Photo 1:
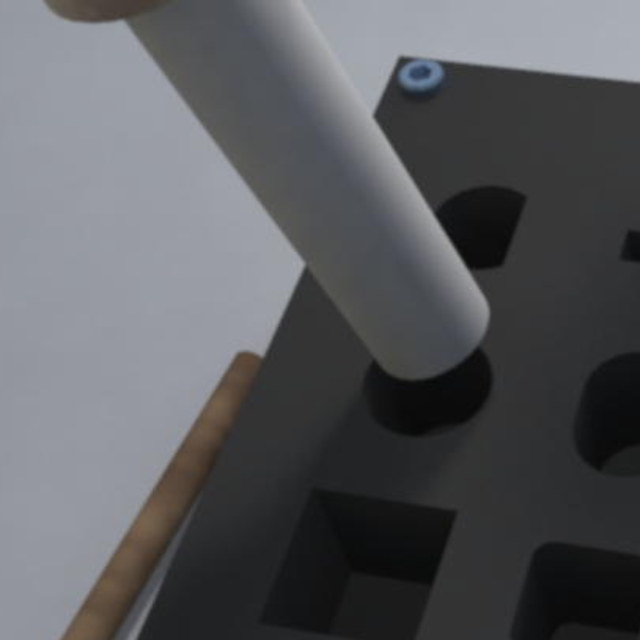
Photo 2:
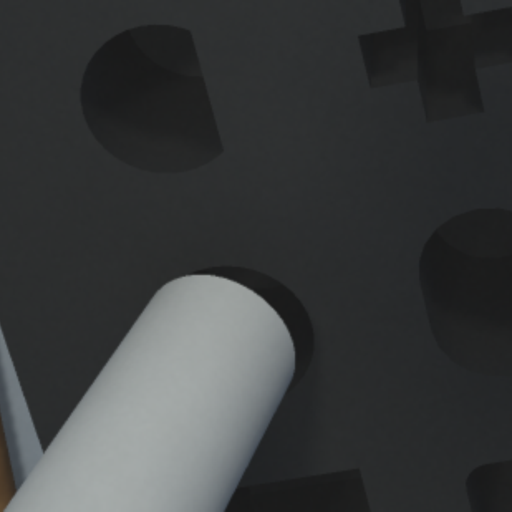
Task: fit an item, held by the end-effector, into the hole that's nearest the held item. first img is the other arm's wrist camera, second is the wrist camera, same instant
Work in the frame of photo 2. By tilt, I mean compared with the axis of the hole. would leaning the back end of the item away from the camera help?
no

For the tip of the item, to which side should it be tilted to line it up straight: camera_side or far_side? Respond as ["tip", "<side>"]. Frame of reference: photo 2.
["tip", "far_side"]

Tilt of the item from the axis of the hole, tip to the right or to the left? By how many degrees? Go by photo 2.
14° right

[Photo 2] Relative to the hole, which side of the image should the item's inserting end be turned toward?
Left

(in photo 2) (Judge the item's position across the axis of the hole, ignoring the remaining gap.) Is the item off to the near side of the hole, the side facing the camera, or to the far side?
near

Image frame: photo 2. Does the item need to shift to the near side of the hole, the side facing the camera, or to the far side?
far
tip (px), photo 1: [431, 330]
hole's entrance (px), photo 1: [427, 382]
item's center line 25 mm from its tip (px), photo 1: [339, 194]
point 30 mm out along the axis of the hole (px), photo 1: [379, 226]
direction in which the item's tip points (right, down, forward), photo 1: [0.30, 0.58, 0.76]
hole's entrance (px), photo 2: [230, 339]
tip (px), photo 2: [219, 343]
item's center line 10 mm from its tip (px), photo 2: [177, 412]
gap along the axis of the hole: 6 mm
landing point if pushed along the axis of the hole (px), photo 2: [227, 305]
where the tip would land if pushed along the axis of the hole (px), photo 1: [440, 359]

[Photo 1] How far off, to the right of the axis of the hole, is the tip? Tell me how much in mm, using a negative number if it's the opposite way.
+2

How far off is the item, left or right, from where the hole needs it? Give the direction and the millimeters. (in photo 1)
2 mm right
